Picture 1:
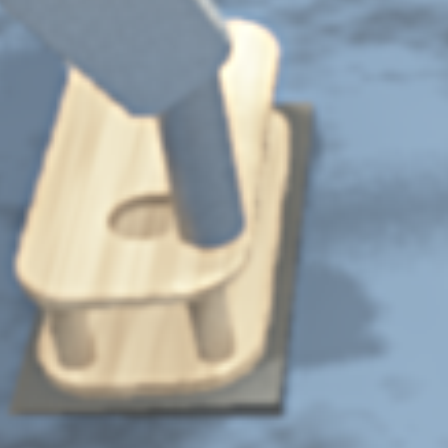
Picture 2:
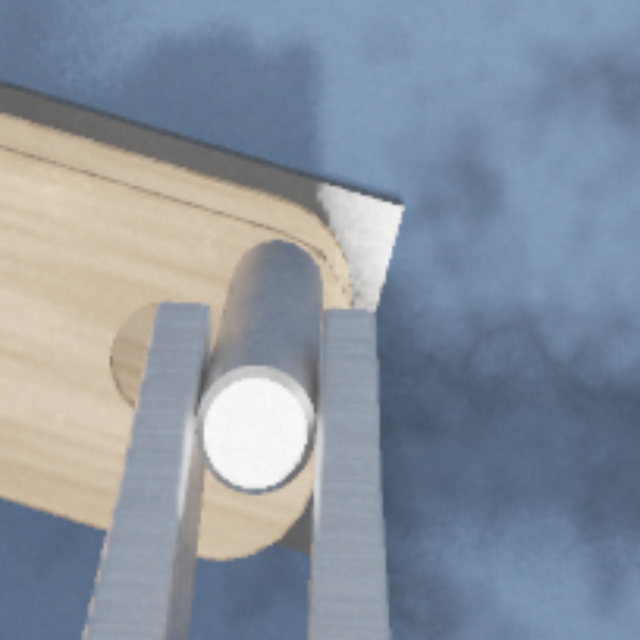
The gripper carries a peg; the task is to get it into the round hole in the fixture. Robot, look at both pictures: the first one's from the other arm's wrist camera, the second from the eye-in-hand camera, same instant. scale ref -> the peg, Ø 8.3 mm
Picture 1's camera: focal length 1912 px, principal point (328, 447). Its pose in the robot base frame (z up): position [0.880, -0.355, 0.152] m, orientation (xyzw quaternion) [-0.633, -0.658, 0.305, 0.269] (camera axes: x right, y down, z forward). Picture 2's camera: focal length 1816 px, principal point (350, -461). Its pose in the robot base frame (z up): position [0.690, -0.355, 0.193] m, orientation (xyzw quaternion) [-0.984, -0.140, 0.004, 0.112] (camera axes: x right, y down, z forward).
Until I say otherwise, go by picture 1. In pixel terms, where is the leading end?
(213, 232)
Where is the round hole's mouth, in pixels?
(147, 216)
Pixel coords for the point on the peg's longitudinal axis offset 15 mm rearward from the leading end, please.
(193, 125)
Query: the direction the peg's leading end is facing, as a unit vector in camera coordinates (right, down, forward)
[0.11, 0.74, 0.66]
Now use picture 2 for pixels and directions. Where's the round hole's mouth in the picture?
(166, 360)
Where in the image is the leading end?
(276, 287)
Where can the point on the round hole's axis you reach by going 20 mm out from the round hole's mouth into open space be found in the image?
(141, 434)
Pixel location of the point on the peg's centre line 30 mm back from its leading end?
(261, 392)
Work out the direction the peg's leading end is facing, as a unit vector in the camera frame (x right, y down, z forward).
[0.00, 0.15, 0.99]
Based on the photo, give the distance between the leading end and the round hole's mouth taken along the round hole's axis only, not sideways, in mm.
2.4 mm
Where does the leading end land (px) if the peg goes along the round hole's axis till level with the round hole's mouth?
(277, 280)
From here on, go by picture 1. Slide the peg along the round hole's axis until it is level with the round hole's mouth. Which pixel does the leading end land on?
(216, 249)
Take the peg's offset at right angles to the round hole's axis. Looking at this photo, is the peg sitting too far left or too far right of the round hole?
It's sitting too far right.
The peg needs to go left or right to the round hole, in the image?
Left
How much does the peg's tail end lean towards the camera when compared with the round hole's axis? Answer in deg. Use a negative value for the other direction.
0
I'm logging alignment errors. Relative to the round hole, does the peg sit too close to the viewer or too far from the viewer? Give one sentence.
It sits too close to the viewer.
